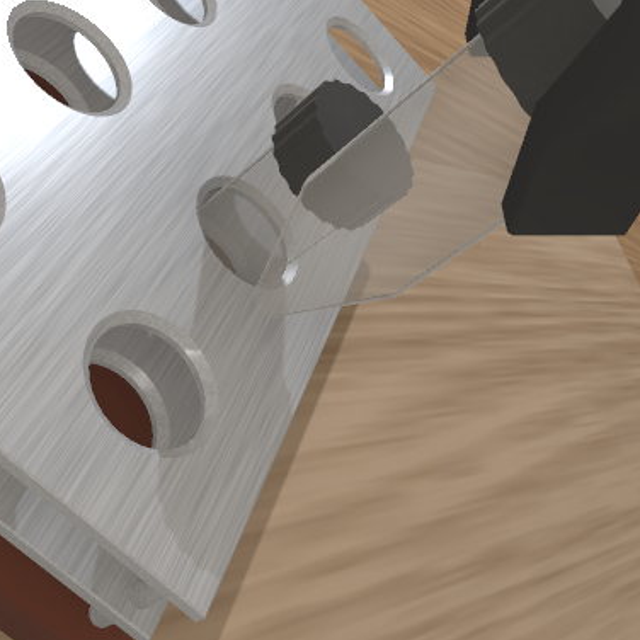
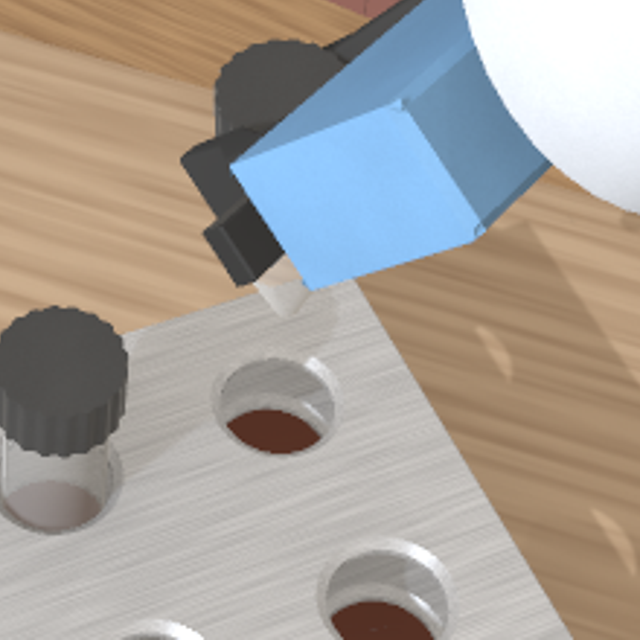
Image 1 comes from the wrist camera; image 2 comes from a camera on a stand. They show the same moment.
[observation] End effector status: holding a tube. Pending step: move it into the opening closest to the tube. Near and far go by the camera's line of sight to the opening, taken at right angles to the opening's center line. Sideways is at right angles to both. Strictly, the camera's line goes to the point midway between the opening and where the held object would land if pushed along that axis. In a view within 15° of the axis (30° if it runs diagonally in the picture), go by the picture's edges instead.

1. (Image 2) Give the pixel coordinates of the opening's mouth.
(277, 400)
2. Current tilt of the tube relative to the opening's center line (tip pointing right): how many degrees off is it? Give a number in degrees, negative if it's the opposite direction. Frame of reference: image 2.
5
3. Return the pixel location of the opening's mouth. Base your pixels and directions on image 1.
(154, 381)
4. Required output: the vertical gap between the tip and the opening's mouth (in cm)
3.01 cm
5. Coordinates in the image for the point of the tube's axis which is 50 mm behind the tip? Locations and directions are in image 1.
(530, 102)
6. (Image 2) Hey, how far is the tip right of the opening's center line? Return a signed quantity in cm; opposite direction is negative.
-0.06
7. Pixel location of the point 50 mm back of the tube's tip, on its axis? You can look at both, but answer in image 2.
(285, 141)
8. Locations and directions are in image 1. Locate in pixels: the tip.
(266, 302)
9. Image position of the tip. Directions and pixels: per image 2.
(286, 305)
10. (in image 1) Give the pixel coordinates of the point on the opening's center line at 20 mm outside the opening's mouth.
(224, 331)
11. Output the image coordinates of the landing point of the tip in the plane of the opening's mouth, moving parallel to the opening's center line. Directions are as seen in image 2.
(274, 400)
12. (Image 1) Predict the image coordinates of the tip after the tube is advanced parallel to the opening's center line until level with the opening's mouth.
(156, 380)
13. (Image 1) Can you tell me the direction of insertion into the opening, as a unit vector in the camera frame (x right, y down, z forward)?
[-0.66, 0.44, 0.61]
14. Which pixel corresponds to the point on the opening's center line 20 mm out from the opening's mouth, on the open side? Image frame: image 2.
(285, 338)
